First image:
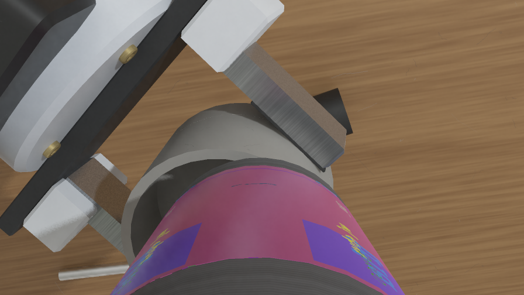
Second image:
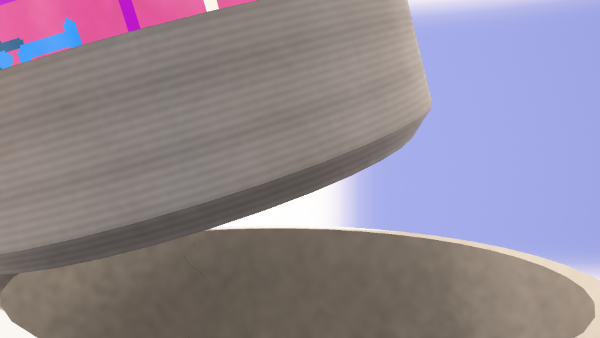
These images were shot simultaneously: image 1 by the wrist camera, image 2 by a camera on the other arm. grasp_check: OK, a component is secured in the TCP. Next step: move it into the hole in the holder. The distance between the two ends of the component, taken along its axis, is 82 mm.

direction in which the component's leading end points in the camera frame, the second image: [0.27, 0.95, 0.16]
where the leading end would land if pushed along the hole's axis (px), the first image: [262, 236]
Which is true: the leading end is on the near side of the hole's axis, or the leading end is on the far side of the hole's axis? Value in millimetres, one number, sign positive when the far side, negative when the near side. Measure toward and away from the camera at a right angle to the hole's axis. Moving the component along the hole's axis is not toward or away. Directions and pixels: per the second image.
4.9
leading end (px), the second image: [203, 183]
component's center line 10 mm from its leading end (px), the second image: [171, 80]
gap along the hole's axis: 7.2 mm
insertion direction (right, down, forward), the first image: [0.12, -0.40, 0.91]
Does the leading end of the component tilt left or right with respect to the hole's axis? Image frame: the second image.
right
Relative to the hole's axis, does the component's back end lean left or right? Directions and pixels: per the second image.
left
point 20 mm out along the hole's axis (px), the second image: [302, 41]
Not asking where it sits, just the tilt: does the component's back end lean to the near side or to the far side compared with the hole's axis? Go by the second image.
near side
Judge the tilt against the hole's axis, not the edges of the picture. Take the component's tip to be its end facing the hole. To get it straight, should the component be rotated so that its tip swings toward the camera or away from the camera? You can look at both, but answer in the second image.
Toward the camera
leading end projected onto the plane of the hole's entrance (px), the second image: [202, 259]
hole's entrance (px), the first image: [225, 247]
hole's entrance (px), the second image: [298, 271]
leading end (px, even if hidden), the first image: [259, 253]
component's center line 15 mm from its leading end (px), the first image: [258, 279]
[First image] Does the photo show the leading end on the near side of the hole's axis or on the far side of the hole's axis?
near side
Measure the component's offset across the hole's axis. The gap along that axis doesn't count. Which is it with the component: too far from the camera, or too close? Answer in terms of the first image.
Too close to the camera, 6.0 mm.
